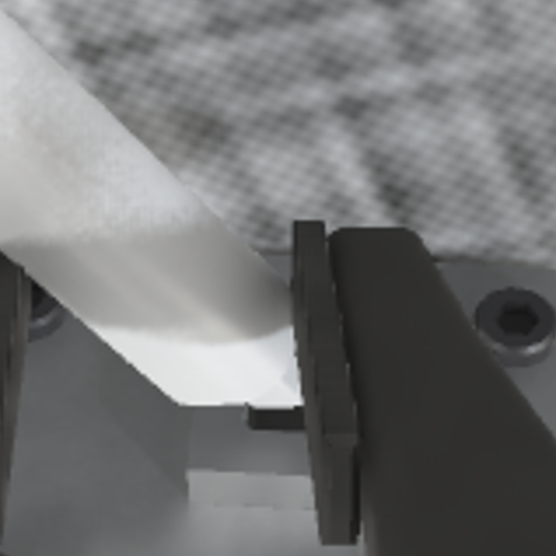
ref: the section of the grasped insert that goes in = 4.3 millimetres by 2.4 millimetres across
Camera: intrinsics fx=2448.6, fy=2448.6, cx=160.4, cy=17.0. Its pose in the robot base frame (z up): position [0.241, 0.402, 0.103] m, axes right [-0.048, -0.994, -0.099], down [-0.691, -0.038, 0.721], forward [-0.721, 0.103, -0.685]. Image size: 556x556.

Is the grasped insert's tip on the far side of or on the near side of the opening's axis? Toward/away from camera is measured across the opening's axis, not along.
Near side
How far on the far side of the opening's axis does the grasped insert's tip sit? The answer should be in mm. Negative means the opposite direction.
-1.1
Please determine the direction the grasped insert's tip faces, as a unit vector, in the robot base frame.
[-0.85, -0.53, -0.04]
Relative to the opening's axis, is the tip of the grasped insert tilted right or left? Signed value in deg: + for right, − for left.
32
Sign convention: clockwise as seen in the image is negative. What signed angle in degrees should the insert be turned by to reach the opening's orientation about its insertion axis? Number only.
15
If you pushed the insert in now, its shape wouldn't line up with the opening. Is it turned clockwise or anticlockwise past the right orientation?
It's turned clockwise past it.
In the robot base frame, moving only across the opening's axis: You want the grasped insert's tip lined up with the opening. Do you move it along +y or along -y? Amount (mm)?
0.0 mm
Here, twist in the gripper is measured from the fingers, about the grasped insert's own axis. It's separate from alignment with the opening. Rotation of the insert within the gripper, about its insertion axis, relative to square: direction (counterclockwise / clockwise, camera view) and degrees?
clockwise, 21°
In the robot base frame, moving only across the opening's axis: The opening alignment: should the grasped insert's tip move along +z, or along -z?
-z
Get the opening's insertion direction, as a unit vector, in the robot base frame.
[-1.00, 0.00, 0.00]
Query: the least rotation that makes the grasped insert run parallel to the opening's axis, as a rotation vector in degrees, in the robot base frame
[0, 2, -32]
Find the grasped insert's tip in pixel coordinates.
[283, 390]
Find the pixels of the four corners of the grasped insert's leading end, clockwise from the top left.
[260, 373], [317, 372], [306, 407], [250, 408]
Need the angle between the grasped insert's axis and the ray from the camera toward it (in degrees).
46 degrees
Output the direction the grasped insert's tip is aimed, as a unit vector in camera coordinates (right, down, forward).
[0.57, 0.58, 0.58]
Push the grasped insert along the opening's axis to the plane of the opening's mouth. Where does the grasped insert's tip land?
[284, 424]
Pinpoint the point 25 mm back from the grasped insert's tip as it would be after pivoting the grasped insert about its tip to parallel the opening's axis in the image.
[277, 116]
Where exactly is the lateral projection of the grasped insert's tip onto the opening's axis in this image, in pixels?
[285, 375]
